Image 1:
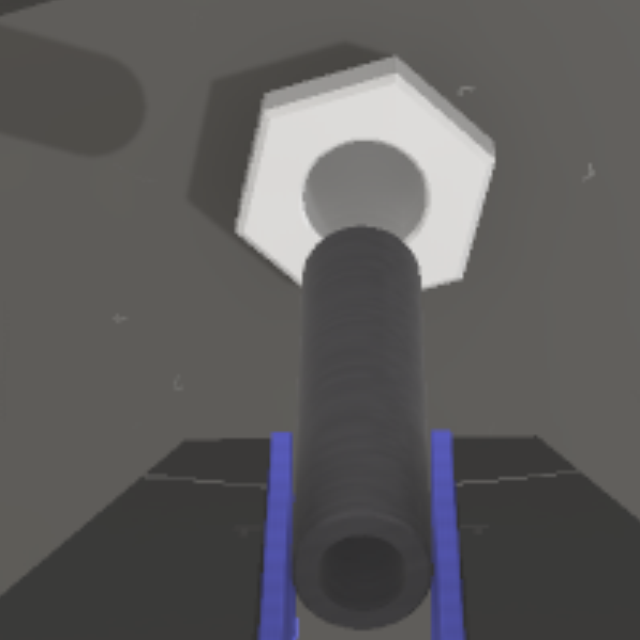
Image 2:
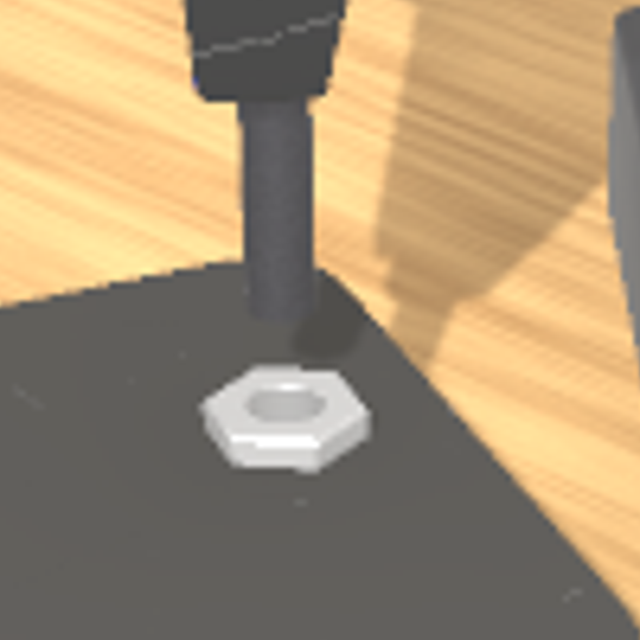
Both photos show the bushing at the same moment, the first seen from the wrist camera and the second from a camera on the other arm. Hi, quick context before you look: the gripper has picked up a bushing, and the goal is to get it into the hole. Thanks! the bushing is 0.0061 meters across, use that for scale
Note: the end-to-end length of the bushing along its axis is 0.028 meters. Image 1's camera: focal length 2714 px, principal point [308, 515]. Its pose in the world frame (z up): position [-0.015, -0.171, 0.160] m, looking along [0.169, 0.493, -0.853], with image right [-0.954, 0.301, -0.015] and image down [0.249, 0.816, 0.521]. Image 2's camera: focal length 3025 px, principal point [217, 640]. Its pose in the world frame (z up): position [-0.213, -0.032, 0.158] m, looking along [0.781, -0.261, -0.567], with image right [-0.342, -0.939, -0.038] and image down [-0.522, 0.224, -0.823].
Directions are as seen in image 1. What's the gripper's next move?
It's lined up and straight, so guide it straight in.
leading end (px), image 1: [361, 279]
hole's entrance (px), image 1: [364, 199]
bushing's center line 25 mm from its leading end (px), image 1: [362, 534]
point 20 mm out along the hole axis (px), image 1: [365, 373]
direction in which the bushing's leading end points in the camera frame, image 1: [0.02, -0.52, 0.85]
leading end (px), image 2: [280, 305]
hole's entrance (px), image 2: [285, 402]
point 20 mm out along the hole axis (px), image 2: [279, 196]
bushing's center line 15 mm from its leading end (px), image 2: [275, 146]
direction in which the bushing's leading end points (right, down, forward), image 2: [0.04, 0.82, 0.57]
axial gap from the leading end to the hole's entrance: 9.5 mm
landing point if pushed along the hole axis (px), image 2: [283, 402]
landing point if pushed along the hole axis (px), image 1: [361, 201]
